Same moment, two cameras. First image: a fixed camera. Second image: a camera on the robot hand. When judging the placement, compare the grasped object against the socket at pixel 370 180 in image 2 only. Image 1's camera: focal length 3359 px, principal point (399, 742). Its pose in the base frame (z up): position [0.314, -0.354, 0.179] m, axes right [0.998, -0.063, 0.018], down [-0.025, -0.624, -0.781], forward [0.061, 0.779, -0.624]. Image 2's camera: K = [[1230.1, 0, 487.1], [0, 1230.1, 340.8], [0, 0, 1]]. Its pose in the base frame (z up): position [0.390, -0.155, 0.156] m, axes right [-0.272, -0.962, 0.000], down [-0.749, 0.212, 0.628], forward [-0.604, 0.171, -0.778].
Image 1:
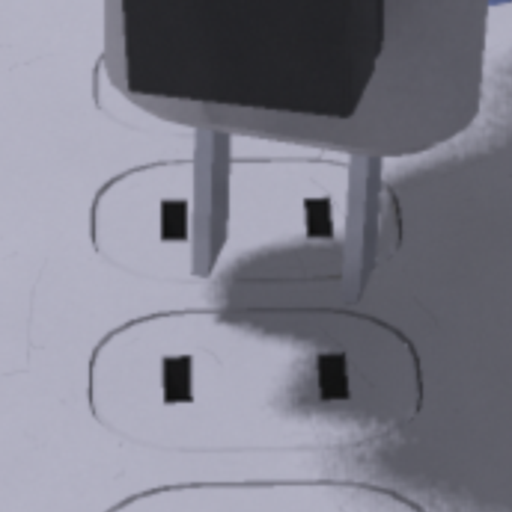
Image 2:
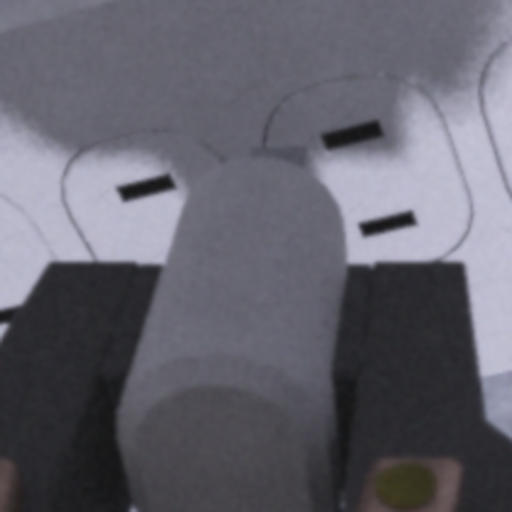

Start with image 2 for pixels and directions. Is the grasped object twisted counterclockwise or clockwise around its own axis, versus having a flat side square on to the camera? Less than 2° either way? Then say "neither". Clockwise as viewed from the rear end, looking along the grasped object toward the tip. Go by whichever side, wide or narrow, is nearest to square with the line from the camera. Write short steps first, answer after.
Across its tip, its midline runs from (258, 201) to (313, 200)
Square to the camera, that would run from (258, 195) to (312, 206)
So it's rolled about 14° counterclockwise
So: counterclockwise
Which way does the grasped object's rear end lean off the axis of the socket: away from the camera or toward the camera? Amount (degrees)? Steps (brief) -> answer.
If it were straight, the grasped object would be seen about 34° from end-on
It's seen about 30° from end-on
Its rear end leans 34 - 30 = 4° toward the camera, so its tip points away from the camera
So: toward, 4°
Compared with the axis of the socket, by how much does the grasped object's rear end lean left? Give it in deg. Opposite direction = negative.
-2
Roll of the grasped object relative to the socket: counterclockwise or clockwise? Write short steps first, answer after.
Across its tip, its midline runs from (258, 201) to (313, 200)
Matched to the socket, that would run from (260, 208) to (311, 193)
So it's rolled about 16° clockwise
So: clockwise
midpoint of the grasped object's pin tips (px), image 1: (283, 272)
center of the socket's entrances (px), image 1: (255, 377)
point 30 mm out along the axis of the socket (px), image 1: (251, 45)
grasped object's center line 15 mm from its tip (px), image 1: (290, 116)
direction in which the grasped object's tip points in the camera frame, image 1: [-0.06, 0.74, 0.67]
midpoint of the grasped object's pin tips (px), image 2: (285, 201)
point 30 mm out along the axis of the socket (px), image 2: (348, 339)
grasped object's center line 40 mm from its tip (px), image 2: (247, 421)
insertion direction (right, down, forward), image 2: [0.00, -0.63, 0.78]
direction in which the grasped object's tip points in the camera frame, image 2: [-0.05, -0.58, 0.81]
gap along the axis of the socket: 4.6 mm
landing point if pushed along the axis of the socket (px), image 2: (290, 180)
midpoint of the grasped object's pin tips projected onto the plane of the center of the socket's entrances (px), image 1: (283, 319)
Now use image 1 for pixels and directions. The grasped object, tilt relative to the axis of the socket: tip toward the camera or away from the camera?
away
